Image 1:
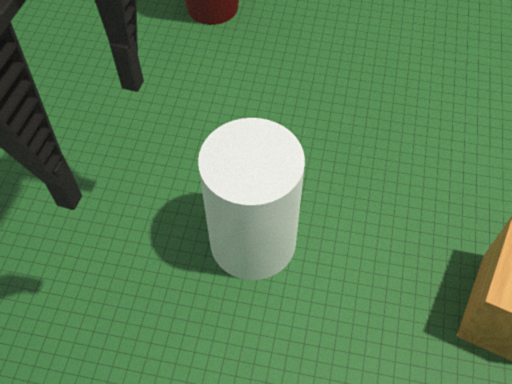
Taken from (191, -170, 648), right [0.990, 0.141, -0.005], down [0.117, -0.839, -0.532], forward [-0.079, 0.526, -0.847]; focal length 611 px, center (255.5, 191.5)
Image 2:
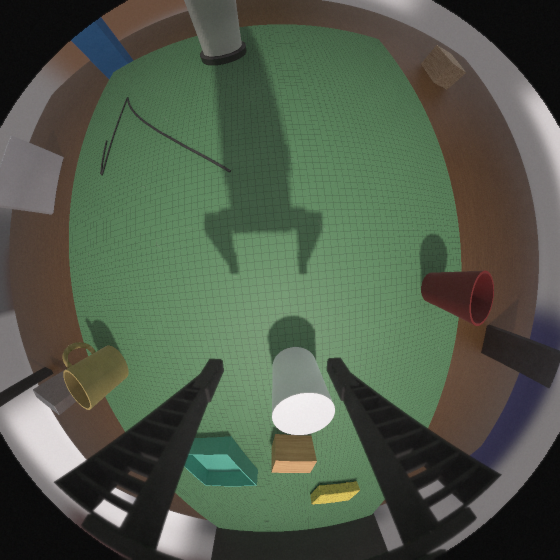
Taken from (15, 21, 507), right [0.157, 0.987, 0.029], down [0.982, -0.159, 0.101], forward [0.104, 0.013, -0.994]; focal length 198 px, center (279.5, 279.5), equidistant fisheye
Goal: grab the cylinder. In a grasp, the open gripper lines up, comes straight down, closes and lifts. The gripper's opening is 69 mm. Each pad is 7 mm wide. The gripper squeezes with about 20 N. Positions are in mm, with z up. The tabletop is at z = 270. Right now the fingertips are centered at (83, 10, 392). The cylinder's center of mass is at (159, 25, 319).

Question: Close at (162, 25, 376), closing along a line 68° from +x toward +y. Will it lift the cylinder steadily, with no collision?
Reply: No.
